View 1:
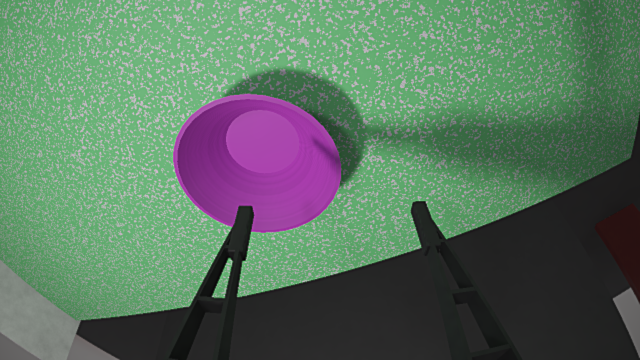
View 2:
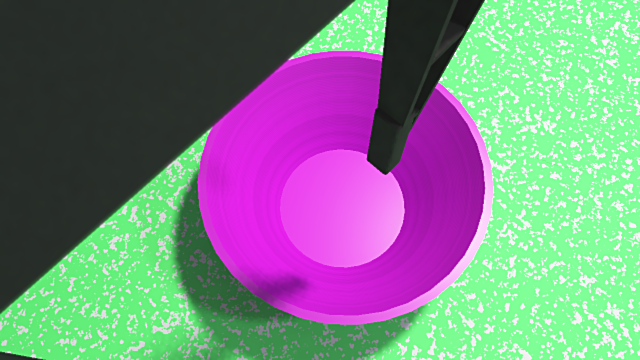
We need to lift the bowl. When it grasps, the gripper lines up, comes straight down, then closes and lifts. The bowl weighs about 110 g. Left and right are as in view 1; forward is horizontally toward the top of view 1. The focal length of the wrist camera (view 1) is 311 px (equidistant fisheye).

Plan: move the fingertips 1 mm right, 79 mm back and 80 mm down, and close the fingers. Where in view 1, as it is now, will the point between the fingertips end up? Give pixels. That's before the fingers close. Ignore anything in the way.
(327, 210)

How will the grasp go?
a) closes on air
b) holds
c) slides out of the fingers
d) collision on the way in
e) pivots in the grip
d

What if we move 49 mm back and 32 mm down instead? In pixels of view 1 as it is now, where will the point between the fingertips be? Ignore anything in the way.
(329, 227)

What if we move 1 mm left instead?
(330, 209)

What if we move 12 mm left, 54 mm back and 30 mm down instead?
(312, 234)

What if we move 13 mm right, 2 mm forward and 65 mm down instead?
(347, 142)
